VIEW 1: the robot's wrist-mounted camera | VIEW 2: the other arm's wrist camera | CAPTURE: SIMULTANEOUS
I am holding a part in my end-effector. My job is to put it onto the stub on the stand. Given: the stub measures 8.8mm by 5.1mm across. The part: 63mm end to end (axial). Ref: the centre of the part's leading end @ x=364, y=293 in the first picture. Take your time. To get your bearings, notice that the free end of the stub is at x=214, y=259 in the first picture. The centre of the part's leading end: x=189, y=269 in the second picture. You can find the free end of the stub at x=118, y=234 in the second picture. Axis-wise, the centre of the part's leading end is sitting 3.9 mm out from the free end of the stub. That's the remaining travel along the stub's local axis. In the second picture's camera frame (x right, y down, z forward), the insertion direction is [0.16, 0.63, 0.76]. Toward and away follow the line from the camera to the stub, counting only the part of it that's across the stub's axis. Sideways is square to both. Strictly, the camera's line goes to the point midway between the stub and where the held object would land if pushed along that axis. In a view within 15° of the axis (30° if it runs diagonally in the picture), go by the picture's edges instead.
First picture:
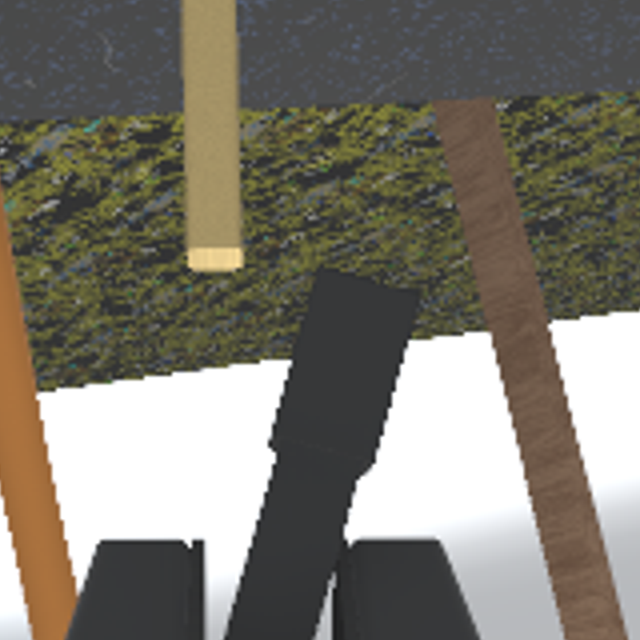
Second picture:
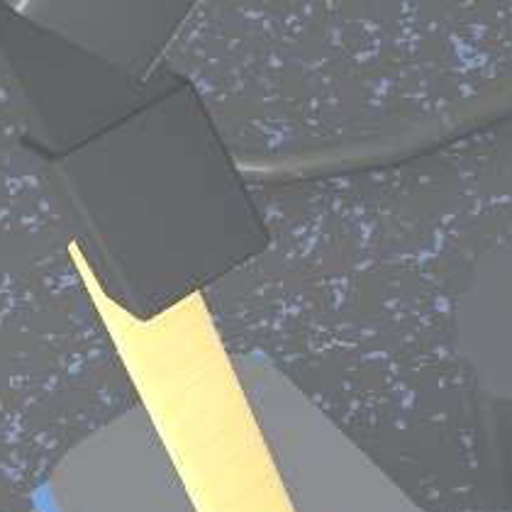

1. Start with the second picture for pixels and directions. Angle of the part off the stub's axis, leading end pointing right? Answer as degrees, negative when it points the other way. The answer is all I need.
4.2
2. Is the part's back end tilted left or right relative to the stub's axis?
left
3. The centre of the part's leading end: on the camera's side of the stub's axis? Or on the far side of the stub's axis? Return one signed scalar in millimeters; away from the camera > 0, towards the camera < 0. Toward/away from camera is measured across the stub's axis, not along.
-13.2
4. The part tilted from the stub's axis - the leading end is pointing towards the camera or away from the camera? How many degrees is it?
towards, 16.7°
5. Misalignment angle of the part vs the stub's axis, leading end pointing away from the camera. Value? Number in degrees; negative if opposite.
-16.7
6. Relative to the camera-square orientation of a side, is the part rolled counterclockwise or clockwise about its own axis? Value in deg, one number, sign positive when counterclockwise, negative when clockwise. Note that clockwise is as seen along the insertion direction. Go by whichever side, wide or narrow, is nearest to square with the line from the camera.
12.3
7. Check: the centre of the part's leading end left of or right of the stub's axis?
right
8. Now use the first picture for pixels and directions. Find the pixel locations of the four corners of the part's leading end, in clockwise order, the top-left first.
x=317, y=263, x=423, y=293, x=408, y=321, x=311, y=294
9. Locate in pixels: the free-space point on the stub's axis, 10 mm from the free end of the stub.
x=217, y=364
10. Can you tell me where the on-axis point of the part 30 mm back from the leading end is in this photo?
x=277, y=604
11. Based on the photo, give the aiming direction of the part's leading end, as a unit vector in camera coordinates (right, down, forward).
[0.27, -0.96, 0.09]
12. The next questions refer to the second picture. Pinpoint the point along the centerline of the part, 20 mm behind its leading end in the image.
x=79, y=65
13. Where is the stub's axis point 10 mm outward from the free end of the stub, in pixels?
x=79, y=151
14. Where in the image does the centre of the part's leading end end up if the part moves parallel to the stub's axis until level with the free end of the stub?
x=202, y=301
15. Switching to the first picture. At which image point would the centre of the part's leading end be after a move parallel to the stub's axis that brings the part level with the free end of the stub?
x=363, y=253
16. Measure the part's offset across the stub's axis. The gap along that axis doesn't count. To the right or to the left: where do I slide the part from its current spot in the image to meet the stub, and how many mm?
To the left, 13.9 mm
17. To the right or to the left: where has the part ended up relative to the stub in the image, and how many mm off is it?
To the right, 13.9 mm
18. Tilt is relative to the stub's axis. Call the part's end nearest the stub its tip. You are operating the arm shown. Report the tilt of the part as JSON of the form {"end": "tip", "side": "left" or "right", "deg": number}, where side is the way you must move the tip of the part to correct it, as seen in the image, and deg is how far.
{"end": "tip", "side": "left", "deg": 17.2}
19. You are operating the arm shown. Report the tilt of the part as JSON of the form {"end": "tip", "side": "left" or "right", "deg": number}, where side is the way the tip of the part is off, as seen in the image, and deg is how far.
{"end": "tip", "side": "right", "deg": 17.2}
